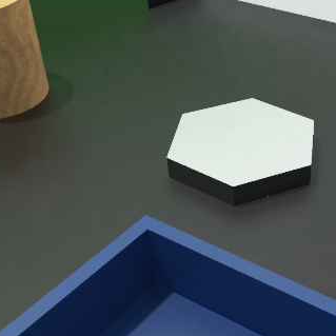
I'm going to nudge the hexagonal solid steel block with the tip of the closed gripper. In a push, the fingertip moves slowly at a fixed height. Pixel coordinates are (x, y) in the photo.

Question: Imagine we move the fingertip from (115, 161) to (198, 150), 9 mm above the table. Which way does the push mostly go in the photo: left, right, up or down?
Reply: right

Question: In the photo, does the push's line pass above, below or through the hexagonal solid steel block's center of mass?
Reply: Through it

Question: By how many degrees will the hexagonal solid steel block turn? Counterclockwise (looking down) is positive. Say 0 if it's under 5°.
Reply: 0
